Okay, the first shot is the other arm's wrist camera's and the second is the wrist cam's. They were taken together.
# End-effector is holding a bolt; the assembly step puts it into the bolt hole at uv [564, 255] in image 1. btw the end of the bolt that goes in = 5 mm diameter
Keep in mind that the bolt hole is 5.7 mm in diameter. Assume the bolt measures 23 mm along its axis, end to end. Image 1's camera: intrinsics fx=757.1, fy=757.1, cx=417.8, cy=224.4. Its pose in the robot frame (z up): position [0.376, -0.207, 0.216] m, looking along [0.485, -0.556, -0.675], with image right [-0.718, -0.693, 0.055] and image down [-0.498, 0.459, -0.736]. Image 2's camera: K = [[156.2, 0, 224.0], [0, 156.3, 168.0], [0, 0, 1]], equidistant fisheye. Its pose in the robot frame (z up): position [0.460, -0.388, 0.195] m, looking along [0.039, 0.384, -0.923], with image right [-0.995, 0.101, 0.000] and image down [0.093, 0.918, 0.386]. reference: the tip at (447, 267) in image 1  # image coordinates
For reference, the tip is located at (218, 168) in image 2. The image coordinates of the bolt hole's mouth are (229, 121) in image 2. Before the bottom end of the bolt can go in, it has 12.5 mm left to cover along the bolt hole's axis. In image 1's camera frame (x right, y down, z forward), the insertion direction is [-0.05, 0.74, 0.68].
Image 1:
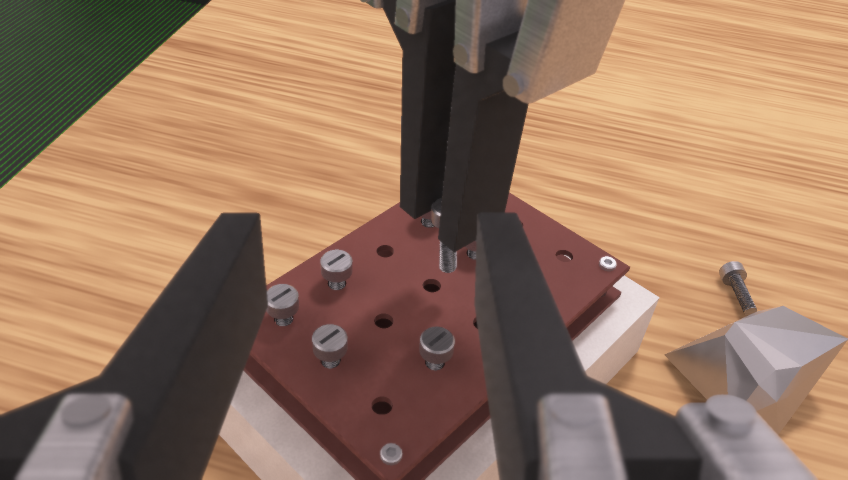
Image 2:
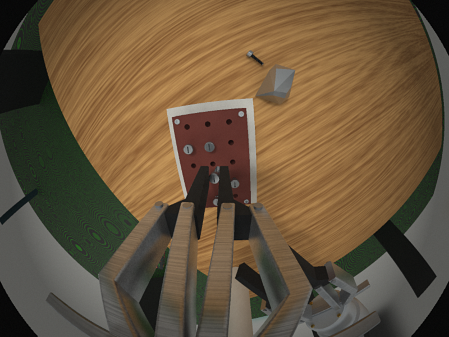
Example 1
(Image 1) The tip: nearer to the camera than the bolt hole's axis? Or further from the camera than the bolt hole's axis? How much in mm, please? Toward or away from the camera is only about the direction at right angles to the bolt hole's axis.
Nearer, 28.0 mm
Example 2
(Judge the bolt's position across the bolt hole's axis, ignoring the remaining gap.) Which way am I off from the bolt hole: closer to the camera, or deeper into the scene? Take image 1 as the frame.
Closer to the camera.
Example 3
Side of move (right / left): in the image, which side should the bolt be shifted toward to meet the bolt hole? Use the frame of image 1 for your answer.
Right
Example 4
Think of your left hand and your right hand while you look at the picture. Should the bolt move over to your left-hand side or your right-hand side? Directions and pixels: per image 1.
It should move over to the right-hand side.
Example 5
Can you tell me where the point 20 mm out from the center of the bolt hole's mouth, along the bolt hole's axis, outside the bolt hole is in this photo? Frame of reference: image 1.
(576, 210)
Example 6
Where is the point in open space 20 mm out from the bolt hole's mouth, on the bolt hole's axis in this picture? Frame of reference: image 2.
(229, 124)
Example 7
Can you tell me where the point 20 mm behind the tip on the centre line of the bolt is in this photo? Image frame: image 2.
(214, 177)
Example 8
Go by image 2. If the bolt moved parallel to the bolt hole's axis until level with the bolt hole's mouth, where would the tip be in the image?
(218, 163)
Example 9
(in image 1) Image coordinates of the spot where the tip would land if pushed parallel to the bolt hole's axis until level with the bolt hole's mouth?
(444, 296)
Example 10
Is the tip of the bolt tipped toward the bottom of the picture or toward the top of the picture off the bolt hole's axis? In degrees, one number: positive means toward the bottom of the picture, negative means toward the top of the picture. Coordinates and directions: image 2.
0
